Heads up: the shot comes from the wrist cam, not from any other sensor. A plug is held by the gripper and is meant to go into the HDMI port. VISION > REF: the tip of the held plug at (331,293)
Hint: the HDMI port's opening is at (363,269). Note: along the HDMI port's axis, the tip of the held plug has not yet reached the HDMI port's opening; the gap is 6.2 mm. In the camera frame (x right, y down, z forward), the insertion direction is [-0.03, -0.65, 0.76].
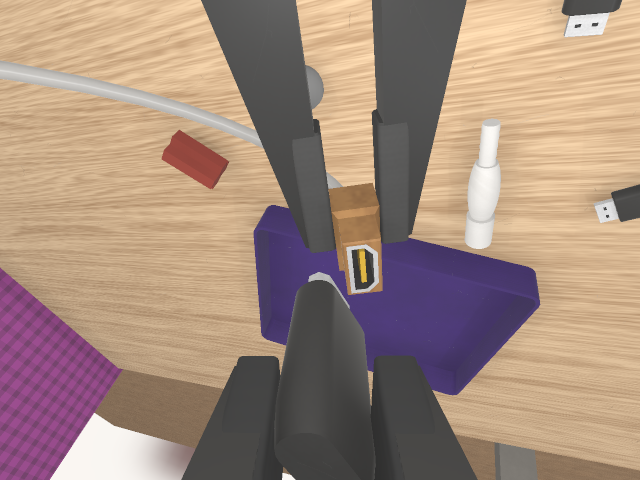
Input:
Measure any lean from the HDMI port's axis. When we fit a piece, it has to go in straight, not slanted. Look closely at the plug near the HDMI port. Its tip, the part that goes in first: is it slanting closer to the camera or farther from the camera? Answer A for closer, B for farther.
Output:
B
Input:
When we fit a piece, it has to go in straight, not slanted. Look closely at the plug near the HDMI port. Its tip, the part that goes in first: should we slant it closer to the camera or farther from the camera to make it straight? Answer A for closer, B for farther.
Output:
A
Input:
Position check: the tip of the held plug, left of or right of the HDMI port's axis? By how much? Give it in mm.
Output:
8.8 mm left
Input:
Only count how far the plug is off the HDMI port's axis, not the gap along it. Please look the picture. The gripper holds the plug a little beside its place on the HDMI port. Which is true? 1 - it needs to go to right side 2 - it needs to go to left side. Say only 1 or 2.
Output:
1
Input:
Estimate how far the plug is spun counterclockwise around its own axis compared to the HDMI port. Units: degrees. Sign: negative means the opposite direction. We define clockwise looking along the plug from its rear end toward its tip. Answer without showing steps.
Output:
23
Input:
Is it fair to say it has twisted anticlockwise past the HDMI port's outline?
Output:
Yes
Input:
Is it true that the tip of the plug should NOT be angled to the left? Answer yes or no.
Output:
no
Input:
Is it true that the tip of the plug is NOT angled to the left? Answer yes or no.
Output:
yes
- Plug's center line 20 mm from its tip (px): (329,349)
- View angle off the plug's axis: 33°
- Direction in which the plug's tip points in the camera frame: [0.07, -0.42, 0.90]
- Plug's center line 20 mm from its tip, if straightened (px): (338,367)
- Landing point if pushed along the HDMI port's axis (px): (329,275)
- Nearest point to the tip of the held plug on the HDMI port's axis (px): (367,287)
